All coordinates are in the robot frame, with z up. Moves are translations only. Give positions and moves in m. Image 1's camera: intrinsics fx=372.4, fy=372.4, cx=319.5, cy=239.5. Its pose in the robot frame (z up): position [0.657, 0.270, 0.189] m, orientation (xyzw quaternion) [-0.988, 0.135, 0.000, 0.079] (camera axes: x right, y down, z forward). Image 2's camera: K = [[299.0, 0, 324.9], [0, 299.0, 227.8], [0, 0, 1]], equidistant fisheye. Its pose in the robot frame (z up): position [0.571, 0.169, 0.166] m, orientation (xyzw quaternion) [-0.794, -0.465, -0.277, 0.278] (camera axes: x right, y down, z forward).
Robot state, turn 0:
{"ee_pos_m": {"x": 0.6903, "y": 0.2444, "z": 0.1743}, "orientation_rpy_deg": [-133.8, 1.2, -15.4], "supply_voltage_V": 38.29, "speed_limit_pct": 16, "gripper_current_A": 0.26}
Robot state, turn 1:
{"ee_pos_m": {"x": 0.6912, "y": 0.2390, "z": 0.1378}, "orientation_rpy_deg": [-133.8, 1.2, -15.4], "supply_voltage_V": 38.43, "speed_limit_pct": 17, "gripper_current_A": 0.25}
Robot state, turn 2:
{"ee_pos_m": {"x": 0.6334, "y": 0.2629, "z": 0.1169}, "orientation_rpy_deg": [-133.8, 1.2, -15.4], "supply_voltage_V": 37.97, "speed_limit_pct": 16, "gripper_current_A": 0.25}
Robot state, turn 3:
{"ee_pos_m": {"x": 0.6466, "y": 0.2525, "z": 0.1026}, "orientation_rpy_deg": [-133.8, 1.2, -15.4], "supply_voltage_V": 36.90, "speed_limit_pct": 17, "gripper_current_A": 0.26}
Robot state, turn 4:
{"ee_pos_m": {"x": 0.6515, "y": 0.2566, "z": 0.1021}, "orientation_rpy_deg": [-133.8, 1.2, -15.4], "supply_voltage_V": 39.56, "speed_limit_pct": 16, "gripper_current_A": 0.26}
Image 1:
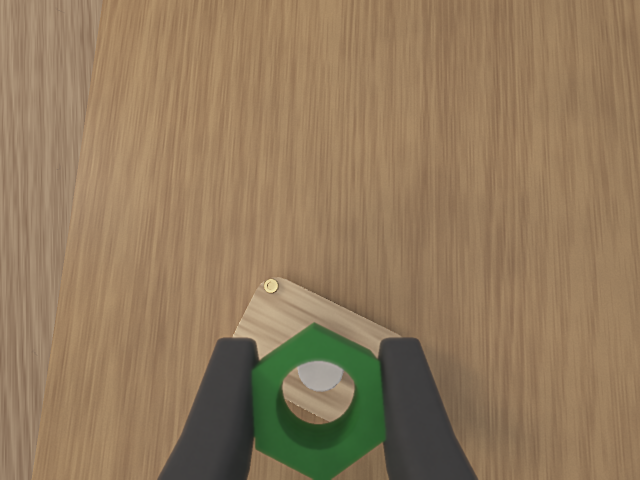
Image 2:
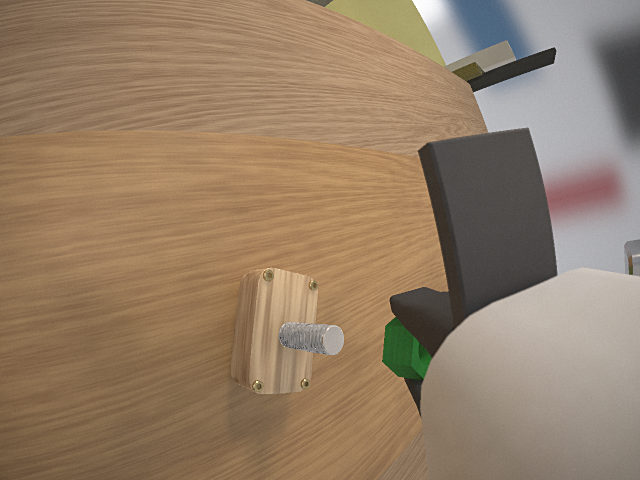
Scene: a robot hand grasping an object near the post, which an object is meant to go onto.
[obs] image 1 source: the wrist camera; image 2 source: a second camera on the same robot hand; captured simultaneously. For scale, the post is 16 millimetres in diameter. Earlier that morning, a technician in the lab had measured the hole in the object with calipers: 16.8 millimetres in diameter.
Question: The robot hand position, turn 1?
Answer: {"x": 0.6912, "y": 0.2390, "z": 0.1378}
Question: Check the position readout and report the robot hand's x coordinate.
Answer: 0.6515
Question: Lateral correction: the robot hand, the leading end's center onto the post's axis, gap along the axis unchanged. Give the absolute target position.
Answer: {"x": 0.6507, "y": 0.2543, "z": 0.1021}
